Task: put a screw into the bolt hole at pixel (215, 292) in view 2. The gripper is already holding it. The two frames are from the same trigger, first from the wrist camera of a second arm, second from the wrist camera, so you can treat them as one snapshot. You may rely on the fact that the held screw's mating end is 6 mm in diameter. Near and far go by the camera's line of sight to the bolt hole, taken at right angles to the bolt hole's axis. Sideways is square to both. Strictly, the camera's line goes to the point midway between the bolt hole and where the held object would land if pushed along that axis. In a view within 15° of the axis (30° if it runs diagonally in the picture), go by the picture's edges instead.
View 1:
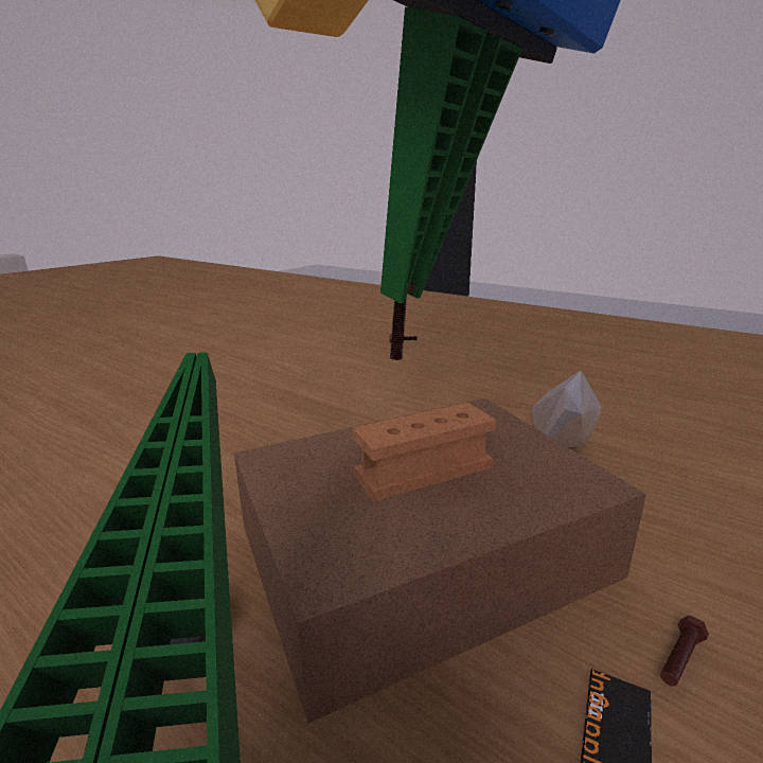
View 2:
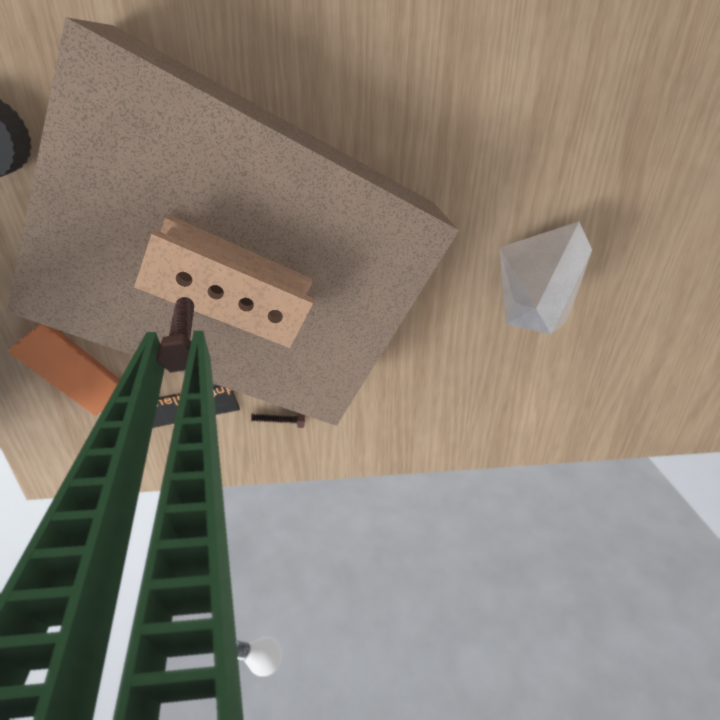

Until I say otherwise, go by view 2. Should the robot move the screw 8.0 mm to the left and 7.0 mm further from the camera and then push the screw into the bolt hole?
No. That move goes the wrong way. Swing the screw's tail end 6.2° to the left and 3.5° further from the camera, pivoting on its leading end. Shift the screw 8.0 mm to the right and 7.0 mm further from the camera. Then guide it straight in.
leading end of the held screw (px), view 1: [396, 358]
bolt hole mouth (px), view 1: [417, 425]
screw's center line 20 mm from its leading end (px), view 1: [399, 314]
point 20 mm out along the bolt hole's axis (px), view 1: [418, 386]
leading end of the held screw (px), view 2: [185, 304]
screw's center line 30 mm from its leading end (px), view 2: [177, 350]
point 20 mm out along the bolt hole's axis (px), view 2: [207, 314]
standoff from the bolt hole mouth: 32.3 mm
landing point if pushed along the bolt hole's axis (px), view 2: [201, 268]
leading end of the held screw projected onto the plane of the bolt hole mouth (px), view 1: [395, 423]
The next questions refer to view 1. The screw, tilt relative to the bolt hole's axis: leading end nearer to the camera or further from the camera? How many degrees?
nearer, 6.1°
